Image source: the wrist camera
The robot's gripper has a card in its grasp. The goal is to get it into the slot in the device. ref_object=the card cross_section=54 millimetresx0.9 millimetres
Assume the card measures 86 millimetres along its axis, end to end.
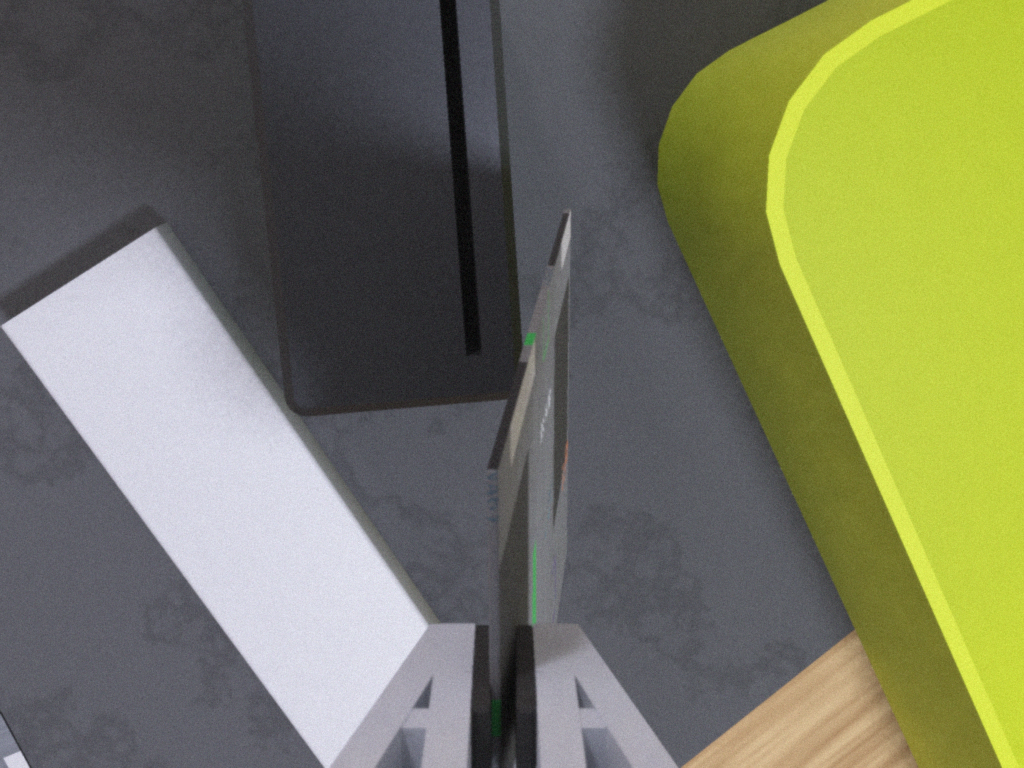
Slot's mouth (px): (460, 174)
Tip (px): (565, 388)
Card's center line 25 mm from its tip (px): (552, 458)
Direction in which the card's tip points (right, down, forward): [0.11, -0.36, 0.93]
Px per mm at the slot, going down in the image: 6.7
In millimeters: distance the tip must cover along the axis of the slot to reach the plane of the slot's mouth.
Hard to tell when looking along the axis: probably 0 to 16 mm. A look from the side would help.
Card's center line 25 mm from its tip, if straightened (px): (590, 428)
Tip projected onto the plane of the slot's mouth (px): (556, 372)
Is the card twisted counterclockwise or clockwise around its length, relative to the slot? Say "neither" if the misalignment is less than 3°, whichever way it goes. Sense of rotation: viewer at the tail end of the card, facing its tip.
Clockwise
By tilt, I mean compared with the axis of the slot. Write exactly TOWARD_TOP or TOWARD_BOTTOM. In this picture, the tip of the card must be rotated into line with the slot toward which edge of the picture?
TOWARD_BOTTOM
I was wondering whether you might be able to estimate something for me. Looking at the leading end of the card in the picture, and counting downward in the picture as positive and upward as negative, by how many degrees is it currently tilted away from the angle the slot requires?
-10°
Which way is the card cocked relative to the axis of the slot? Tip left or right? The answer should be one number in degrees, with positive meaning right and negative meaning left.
+11
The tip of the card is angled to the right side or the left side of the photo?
It is angled to the right side.
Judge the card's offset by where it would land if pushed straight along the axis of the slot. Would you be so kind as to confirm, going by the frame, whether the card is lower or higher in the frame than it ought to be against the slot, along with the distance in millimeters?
Lower, 30.7 mm
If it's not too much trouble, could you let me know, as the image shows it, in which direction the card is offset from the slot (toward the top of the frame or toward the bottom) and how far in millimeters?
Toward the bottom of the frame, 30.7 mm
